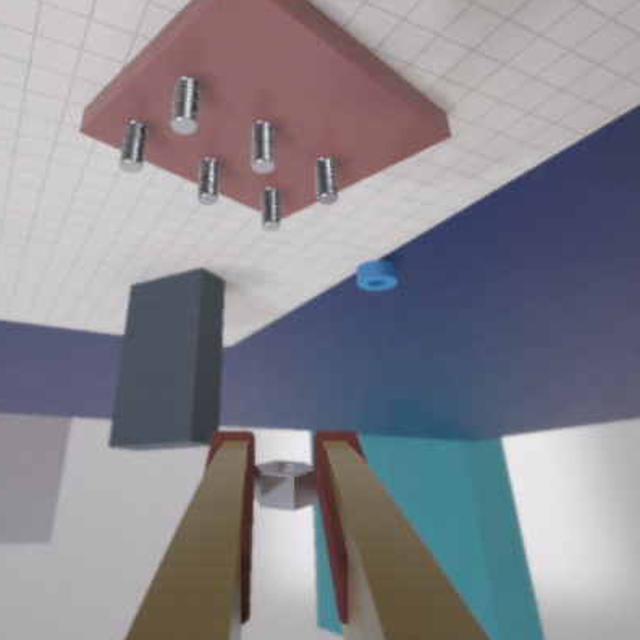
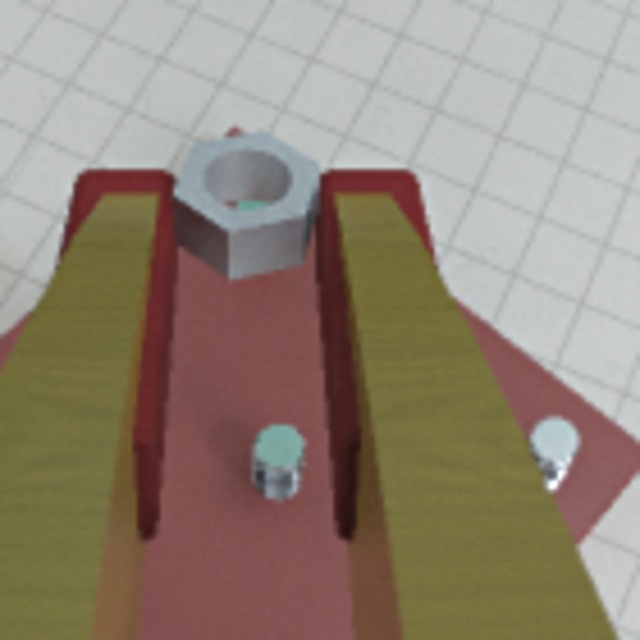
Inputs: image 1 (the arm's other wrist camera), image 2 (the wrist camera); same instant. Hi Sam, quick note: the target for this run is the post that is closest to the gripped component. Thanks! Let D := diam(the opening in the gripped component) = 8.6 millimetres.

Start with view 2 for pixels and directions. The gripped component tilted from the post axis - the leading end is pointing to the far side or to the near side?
Near side

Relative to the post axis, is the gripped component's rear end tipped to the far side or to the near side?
Far side

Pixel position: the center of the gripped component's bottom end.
(246, 229)

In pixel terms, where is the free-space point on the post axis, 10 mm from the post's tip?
(281, 424)

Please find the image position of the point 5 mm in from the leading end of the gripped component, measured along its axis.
(247, 192)

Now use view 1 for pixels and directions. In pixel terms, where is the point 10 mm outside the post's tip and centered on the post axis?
(263, 193)

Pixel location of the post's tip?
(263, 167)

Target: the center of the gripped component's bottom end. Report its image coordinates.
(285, 467)

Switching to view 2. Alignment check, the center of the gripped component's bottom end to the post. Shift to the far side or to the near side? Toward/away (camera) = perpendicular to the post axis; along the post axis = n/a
Far side

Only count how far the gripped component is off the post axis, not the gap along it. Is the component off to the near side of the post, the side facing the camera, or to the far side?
near

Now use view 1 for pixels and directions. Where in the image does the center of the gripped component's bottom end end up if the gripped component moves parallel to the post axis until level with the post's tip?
(279, 151)

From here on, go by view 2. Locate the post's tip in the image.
(279, 446)

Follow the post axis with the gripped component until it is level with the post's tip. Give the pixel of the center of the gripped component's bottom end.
(246, 500)

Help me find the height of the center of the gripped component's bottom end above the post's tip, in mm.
88.5 mm
